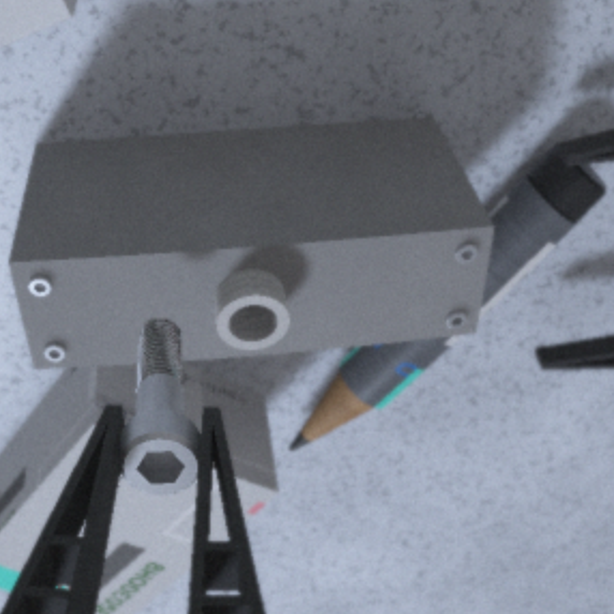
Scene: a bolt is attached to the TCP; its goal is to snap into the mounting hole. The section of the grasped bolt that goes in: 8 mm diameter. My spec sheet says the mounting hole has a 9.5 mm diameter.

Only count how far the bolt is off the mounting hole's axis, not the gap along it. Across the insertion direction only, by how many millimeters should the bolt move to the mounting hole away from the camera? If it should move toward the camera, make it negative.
+4 mm
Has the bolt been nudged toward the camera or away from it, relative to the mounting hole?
Toward it
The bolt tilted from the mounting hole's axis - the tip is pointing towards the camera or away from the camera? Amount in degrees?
away, 11°
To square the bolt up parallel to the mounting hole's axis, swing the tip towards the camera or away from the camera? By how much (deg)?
towards, 11°
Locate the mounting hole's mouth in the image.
(253, 323)
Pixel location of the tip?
(160, 334)
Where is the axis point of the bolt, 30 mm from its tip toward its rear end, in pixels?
(160, 433)
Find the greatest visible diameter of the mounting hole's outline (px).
49 px
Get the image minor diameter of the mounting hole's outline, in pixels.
36 px
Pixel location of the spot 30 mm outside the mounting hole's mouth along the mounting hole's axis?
(270, 442)
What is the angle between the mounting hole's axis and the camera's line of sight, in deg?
42°
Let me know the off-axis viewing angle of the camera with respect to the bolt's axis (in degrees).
31°
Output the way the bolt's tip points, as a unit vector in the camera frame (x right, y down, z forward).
[-0.09, -0.32, 0.94]
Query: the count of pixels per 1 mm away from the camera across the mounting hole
3.9
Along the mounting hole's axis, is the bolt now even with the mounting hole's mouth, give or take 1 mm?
no
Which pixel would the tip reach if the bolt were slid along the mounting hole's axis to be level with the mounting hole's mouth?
(160, 316)
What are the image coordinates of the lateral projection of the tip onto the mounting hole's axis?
(255, 341)
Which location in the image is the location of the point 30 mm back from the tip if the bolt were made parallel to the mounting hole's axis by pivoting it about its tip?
(163, 460)
